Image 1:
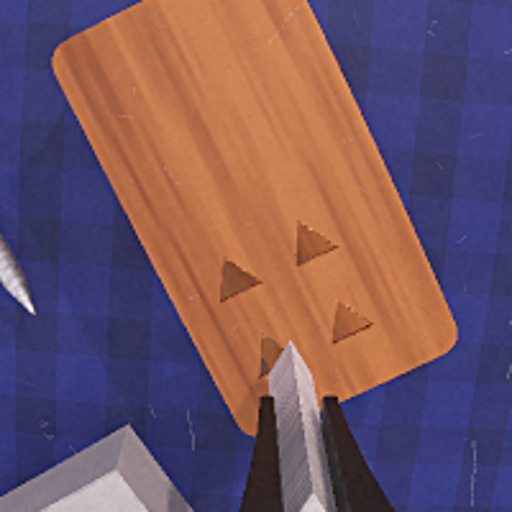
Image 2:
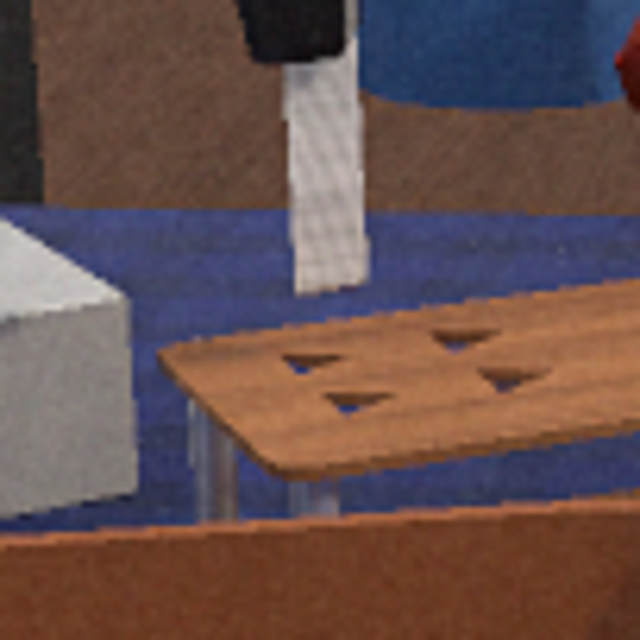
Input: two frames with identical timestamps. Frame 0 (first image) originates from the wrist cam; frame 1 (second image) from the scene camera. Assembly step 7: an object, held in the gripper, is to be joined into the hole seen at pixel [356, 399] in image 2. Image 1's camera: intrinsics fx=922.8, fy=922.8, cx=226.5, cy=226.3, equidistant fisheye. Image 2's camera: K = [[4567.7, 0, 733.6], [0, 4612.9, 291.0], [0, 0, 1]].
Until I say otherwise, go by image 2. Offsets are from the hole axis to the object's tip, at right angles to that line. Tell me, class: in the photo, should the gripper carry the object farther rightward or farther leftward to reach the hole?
It should carry it farther rightward.
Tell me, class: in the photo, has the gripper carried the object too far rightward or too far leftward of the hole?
It has carried it too far leftward.
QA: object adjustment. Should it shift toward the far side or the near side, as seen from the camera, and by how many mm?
Near side, 13 mm
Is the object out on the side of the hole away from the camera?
Yes
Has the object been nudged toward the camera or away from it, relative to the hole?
Away from it
